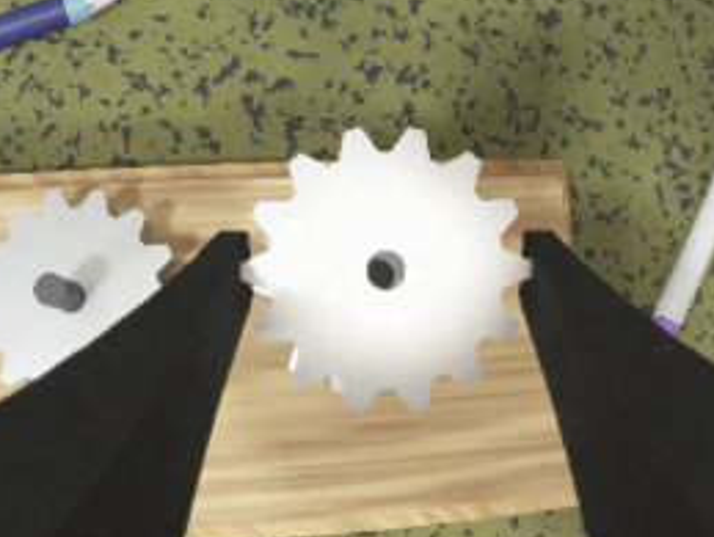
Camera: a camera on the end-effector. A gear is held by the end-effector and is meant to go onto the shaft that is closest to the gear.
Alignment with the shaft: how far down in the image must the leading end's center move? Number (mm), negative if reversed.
0.6

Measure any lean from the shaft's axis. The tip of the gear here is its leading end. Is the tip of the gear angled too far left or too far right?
Too far right

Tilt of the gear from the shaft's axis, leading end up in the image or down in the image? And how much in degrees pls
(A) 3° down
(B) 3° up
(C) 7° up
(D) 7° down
C

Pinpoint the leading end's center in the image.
(385, 269)

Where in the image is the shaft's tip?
(378, 275)

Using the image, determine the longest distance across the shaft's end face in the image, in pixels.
34 px

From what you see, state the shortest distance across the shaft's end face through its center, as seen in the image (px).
33 px

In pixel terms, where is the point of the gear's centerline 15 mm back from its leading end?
(385, 270)

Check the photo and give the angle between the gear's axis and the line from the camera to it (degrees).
0°

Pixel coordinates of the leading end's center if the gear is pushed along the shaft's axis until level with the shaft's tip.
(380, 273)

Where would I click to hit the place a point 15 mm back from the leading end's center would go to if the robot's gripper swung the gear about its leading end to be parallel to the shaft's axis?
(400, 260)
